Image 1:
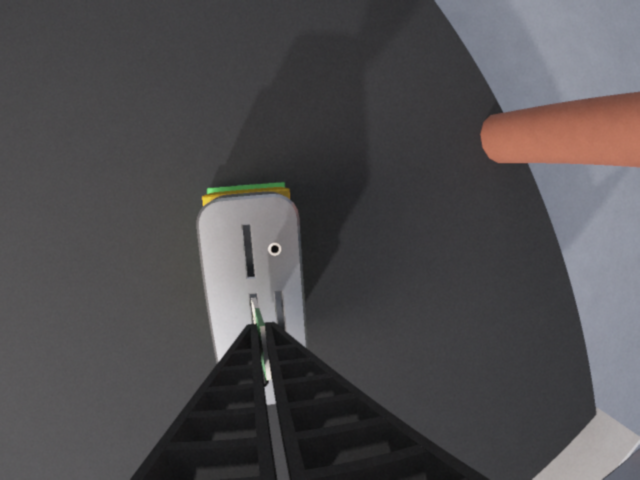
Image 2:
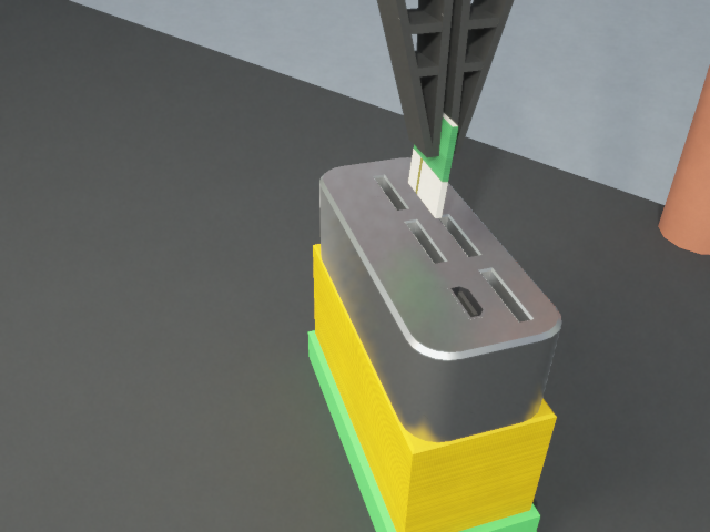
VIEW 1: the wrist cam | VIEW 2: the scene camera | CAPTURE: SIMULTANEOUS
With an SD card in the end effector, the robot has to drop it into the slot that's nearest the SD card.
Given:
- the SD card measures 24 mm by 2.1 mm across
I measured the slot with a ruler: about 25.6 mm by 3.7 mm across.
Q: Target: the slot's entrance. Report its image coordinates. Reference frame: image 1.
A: (255, 318)

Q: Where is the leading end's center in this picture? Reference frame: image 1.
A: (256, 321)

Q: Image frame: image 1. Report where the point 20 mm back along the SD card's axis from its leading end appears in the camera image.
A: (261, 340)

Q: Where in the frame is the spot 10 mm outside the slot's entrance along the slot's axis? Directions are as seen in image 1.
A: (256, 326)

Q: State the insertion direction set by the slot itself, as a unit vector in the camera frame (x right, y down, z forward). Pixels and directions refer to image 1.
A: [-0.19, -0.17, 0.97]

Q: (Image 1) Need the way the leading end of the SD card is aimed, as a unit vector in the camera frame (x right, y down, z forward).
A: [-0.27, -0.17, 0.95]

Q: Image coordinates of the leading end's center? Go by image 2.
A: (424, 200)

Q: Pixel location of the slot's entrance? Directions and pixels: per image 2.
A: (425, 240)

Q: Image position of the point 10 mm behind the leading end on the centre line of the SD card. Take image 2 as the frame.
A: (428, 173)

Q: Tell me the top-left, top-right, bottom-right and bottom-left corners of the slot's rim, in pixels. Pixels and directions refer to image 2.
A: (406, 221), (416, 220), (445, 260), (434, 262)

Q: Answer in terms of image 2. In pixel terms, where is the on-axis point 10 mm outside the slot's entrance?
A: (427, 215)

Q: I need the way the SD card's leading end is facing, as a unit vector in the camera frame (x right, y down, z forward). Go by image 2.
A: [-0.09, 0.81, 0.58]

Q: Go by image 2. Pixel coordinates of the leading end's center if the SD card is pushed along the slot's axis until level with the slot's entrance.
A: (421, 234)

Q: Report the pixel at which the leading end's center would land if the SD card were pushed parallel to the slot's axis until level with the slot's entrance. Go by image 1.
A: (255, 311)

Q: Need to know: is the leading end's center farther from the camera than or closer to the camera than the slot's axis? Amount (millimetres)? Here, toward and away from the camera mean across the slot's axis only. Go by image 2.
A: 4 mm farther

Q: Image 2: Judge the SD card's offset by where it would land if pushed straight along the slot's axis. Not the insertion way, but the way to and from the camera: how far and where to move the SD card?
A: 4 mm closer to the camera

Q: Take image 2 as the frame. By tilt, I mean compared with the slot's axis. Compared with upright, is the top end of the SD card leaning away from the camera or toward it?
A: away

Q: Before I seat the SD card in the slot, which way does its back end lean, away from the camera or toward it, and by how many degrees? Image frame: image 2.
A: Away from the camera, by 2 degrees.

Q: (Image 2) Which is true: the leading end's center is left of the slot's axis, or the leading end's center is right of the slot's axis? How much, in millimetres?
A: 2 mm left

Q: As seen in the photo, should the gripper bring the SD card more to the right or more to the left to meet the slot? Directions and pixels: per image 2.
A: It should bring it more to the right.

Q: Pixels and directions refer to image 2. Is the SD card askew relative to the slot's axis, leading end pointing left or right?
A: left

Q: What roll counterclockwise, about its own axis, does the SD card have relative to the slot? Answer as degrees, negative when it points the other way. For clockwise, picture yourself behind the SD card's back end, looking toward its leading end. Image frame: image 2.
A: 0

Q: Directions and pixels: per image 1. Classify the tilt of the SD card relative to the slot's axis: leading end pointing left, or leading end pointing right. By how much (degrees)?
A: 4 degrees left

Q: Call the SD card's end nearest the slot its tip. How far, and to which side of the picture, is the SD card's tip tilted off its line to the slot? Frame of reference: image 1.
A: 4° to the left
